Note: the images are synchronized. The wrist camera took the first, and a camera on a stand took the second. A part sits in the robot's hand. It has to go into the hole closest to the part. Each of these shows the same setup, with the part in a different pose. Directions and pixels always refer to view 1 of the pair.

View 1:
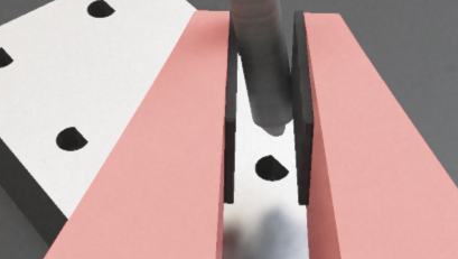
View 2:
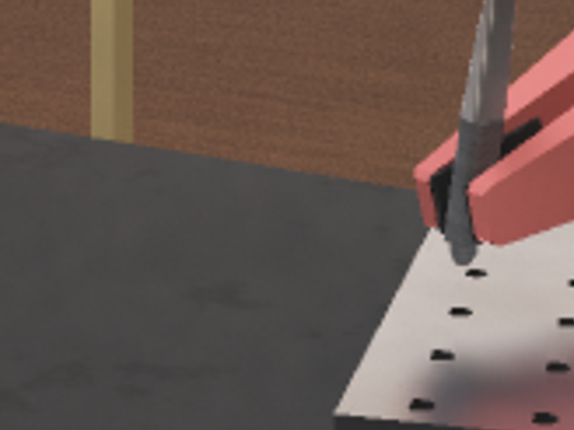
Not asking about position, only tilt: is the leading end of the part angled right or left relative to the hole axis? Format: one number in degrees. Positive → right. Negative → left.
6

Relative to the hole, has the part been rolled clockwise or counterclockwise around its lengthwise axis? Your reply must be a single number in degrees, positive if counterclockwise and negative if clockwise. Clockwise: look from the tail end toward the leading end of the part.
-38

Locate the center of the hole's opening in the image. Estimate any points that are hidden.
[272, 167]

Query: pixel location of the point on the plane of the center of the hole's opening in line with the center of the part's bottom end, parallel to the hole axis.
[277, 172]

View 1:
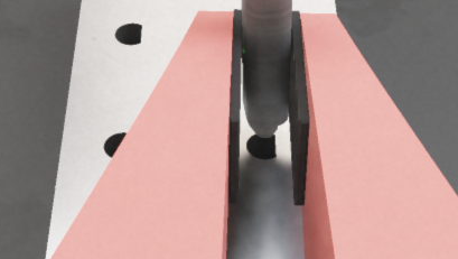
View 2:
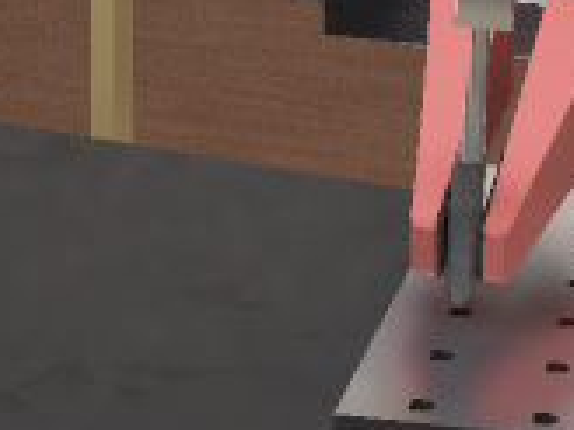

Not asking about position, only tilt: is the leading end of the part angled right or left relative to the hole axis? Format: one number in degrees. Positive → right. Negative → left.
2

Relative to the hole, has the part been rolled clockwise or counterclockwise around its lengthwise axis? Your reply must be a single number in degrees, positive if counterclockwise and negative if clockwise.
7

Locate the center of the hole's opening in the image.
[264, 145]

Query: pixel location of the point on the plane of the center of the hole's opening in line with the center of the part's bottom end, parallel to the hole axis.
[264, 140]

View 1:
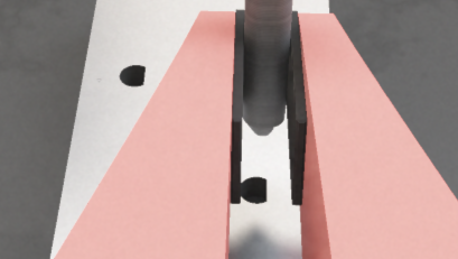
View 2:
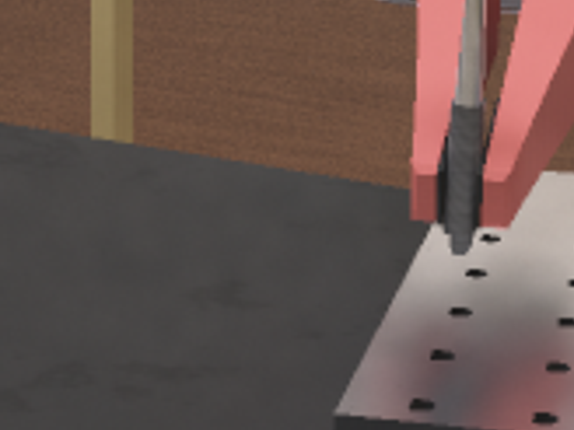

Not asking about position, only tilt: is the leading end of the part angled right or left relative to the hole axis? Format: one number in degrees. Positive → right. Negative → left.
0

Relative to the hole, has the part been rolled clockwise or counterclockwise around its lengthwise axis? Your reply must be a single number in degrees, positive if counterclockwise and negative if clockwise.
0

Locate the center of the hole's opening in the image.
[256, 190]

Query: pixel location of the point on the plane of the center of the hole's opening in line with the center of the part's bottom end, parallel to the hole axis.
[260, 182]

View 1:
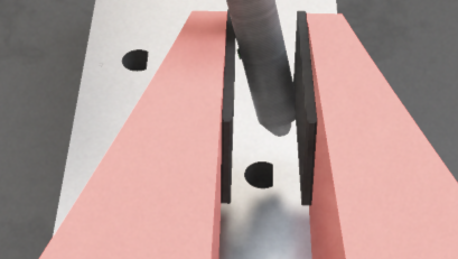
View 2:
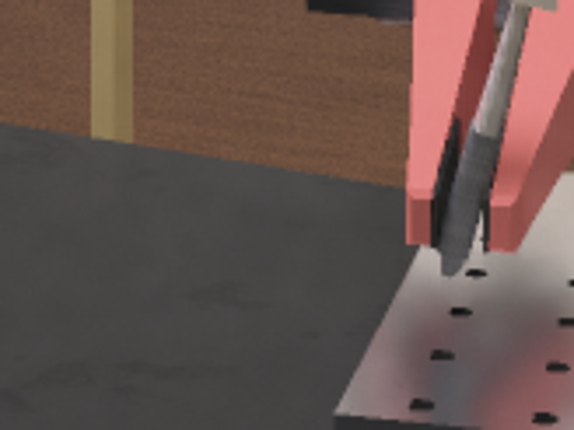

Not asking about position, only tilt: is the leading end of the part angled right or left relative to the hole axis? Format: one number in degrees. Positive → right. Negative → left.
12

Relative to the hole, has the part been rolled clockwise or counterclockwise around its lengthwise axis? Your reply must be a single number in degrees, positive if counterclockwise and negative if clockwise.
11

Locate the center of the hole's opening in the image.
[262, 174]

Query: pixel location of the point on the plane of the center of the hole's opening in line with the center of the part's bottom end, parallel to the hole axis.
[279, 165]

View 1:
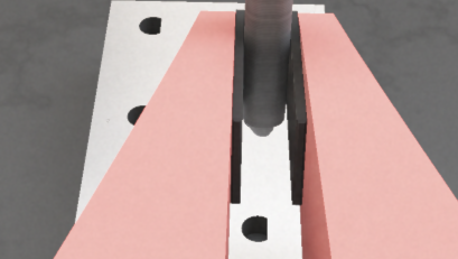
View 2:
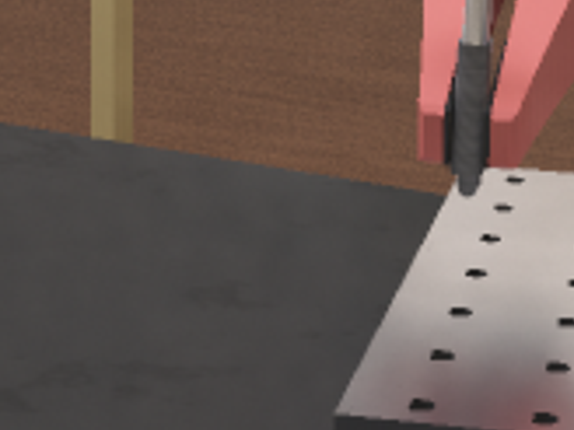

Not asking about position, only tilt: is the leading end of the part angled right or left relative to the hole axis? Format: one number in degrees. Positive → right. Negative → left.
0

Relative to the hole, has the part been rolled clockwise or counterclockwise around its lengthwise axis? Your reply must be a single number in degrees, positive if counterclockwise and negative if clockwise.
0

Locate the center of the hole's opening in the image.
[257, 228]

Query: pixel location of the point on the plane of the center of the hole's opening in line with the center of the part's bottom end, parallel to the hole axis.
[257, 228]
